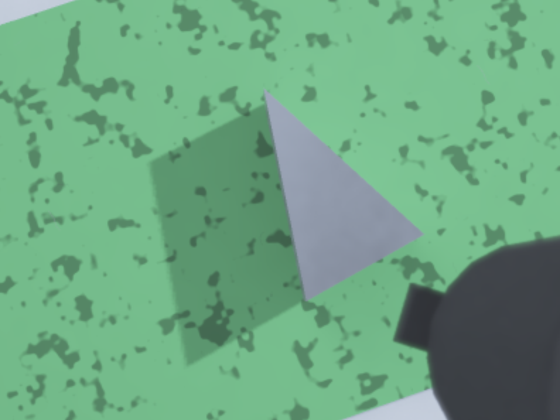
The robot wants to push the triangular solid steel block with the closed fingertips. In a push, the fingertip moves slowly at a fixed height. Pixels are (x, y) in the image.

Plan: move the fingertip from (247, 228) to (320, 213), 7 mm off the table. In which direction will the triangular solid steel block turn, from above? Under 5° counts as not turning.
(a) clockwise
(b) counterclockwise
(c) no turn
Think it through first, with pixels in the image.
In the image, it goes mostly right.
The center of mass is at (328, 210).
The push's line passes through the center of mass.
Pushing right, through the center of mass, slides it with almost no turn.
Answer: c
